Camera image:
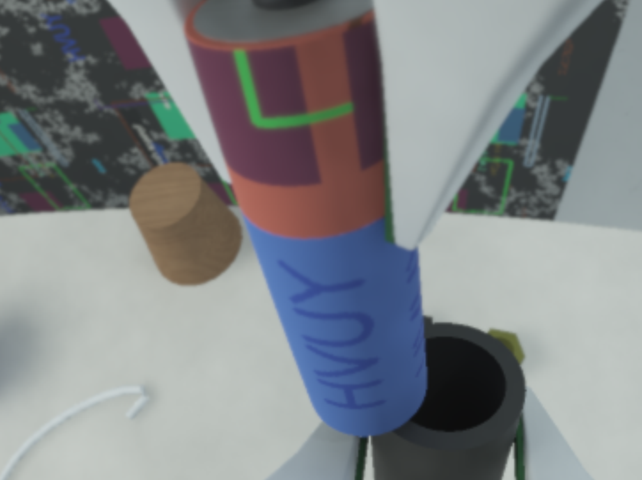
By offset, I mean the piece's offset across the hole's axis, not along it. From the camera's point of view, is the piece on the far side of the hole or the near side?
The near side

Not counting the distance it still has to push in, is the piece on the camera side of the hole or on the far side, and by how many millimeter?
On the camera side, 1.9 mm.

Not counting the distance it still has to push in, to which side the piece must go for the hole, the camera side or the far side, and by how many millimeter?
To the far side, 1.9 mm.

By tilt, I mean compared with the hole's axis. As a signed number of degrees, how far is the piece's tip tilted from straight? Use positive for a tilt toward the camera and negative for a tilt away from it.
-5°

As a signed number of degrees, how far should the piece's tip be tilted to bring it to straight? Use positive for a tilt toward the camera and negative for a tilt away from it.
+5°

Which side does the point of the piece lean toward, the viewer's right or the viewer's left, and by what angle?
The viewer's right, 4°

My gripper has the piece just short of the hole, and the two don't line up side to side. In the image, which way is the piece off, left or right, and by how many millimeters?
Left, 14.1 mm

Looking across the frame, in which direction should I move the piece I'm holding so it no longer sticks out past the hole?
To the right.

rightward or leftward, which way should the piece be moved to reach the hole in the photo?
rightward
